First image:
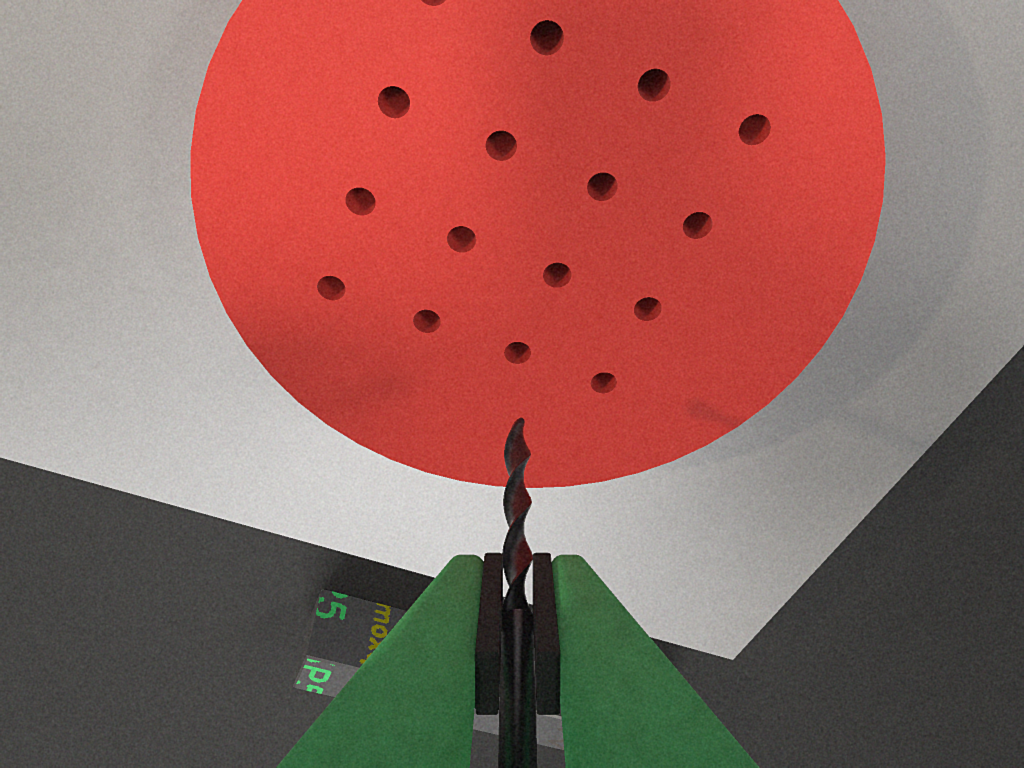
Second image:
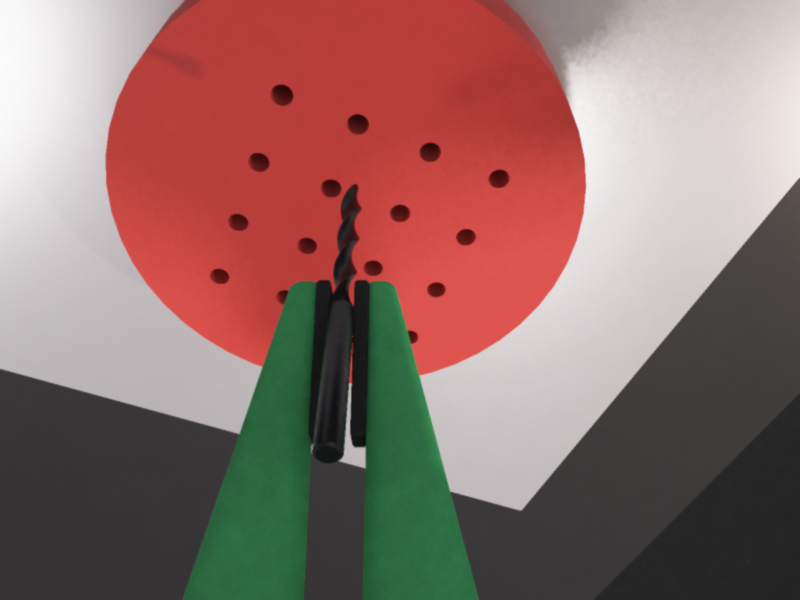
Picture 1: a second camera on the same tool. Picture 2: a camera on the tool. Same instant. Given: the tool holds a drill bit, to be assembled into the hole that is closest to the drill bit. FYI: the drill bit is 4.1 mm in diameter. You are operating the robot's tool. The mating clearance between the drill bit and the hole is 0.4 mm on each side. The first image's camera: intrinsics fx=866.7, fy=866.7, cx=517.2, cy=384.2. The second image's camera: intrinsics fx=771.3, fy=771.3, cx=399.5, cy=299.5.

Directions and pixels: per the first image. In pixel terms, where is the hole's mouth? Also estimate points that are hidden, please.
[517, 352]
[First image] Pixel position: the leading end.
[517, 427]
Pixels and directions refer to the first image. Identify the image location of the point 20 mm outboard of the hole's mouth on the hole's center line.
[517, 423]
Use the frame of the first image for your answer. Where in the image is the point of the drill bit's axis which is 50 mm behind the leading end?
[517, 718]
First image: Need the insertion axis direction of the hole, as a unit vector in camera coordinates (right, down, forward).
[0.00, -0.59, 0.80]
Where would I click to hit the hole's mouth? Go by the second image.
[357, 124]
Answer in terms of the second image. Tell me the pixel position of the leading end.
[352, 192]
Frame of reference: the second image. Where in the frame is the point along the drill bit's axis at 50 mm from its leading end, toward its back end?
[336, 368]
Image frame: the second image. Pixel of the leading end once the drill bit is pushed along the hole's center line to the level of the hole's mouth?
[358, 136]
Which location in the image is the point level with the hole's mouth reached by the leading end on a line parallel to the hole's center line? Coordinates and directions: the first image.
[517, 340]
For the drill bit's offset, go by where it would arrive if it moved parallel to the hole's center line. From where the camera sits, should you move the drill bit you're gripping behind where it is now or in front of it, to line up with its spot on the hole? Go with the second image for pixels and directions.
In front
